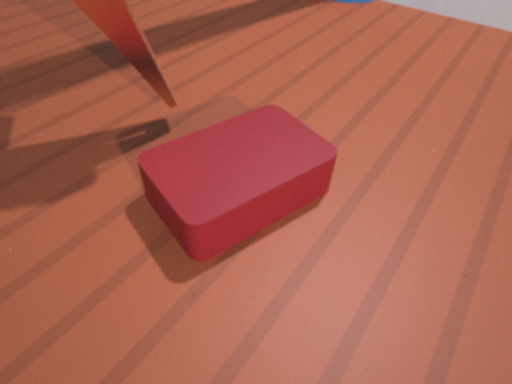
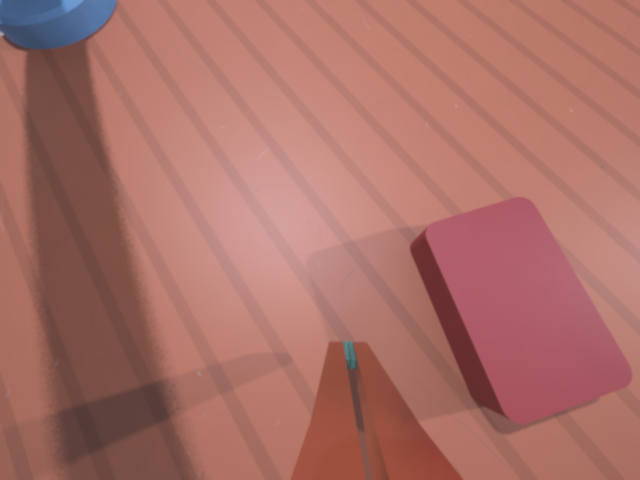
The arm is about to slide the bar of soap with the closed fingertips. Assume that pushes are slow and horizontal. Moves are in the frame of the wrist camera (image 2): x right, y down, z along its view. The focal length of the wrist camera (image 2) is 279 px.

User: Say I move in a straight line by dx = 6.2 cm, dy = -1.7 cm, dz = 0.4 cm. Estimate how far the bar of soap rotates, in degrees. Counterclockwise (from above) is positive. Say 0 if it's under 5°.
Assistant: 0
